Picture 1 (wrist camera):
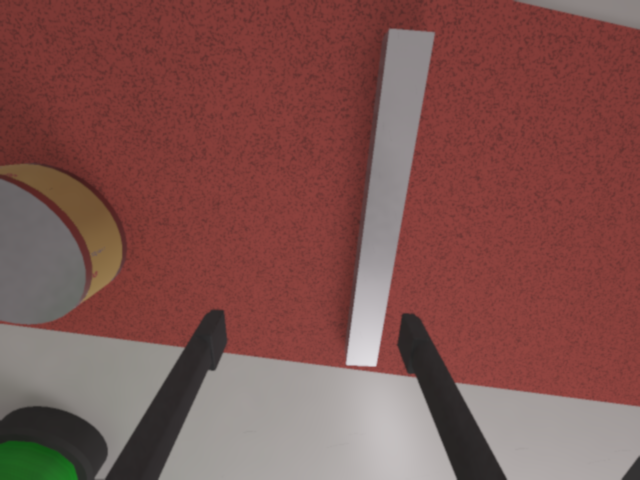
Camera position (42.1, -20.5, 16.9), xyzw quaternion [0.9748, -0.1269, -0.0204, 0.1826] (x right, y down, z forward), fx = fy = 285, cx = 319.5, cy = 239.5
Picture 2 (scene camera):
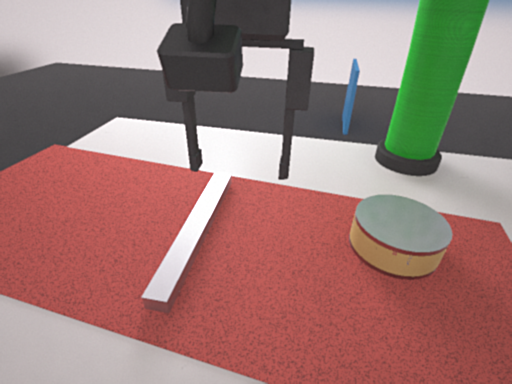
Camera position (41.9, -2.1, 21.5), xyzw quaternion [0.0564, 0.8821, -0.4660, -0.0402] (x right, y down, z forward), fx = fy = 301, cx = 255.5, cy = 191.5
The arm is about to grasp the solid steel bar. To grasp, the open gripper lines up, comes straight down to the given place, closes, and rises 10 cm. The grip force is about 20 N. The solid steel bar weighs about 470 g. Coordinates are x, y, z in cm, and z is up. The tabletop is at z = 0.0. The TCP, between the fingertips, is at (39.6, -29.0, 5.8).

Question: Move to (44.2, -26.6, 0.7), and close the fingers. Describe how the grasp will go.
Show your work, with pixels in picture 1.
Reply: Open fingertips: (309, 223) and (444, 227)
Their height above the table: 0.7 cm
Way in: clear.
The fingers overlap it by 0.8 cm from their tips.
Width at the pads: 2.0 cm
Once gripped, the pads press on it head-on.
Weight: about 470 g
Center of mass: (378, 229), 0.3 cm horizontally from the middle of where it's gripped
The pads can hold that.
Answer: It's held firmly, and lifts cleanly.

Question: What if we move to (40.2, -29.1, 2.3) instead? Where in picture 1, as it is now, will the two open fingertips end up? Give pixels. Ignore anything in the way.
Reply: (254, 287) and (394, 290)

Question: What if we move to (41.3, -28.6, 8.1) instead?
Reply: (246, 347) and (456, 351)

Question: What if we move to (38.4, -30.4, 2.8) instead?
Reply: (231, 317) and (368, 320)

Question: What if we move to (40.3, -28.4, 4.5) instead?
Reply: (242, 296) and (403, 300)

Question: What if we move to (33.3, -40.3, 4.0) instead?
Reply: (209, 458) and (327, 460)

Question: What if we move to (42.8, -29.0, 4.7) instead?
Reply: (293, 298) and (456, 301)
